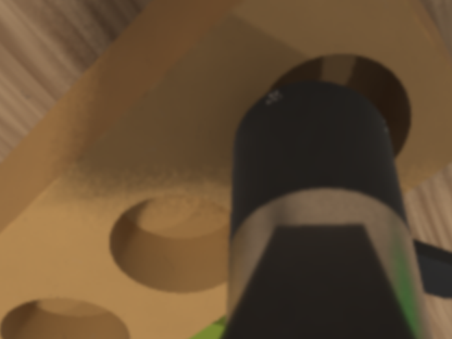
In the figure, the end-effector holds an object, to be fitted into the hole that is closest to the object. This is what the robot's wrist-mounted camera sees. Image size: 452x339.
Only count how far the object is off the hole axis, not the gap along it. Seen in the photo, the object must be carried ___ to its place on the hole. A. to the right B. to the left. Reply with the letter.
A
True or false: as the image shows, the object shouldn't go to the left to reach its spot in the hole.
True
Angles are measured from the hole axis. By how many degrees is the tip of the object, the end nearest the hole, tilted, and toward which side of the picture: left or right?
5° to the right
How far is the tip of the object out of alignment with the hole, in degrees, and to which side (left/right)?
5 degrees, right
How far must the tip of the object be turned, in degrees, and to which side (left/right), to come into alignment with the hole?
5 degrees, left
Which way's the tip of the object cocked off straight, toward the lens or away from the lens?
Away
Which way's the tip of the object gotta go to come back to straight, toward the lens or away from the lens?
Toward
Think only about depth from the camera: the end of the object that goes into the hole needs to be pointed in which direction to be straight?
Toward the camera
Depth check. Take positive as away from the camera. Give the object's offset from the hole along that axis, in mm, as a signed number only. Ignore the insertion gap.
+2.2
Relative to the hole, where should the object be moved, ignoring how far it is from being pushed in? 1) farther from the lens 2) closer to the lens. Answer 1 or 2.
2
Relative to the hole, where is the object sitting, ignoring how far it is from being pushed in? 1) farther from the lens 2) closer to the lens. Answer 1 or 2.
1
